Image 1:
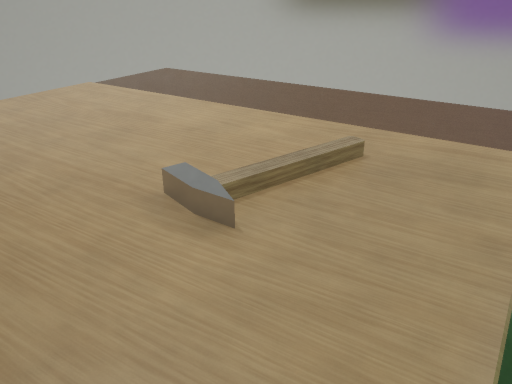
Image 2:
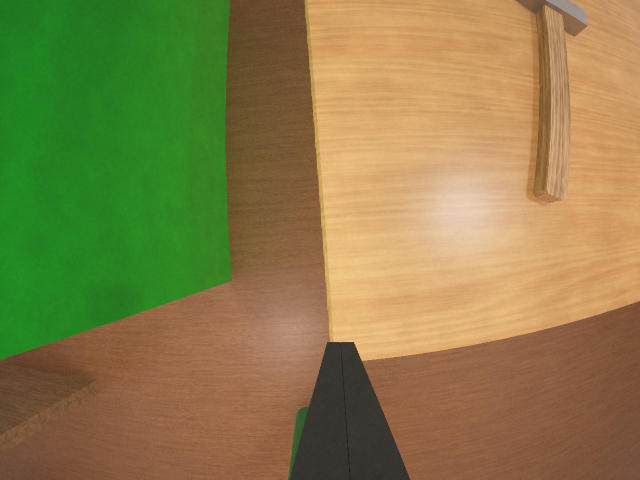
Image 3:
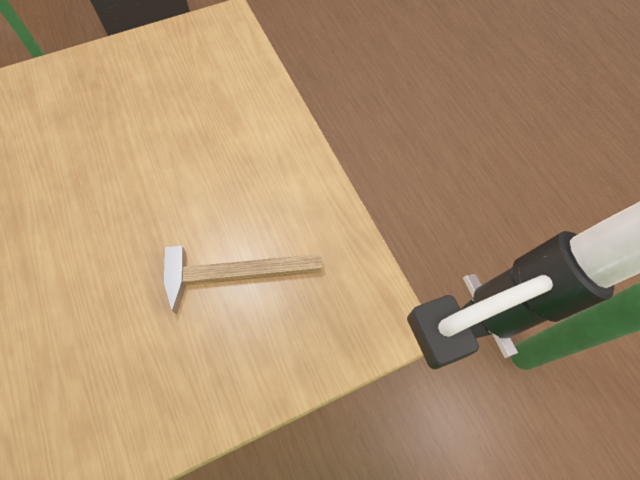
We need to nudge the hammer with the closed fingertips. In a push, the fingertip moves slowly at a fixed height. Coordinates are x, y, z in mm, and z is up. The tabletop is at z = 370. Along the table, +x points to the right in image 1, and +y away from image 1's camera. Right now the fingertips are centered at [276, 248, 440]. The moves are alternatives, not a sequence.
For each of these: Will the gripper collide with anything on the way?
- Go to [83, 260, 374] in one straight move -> Yes
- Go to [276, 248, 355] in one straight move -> Yes
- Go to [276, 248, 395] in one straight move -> No
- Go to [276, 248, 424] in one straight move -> No
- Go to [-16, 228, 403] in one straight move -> No
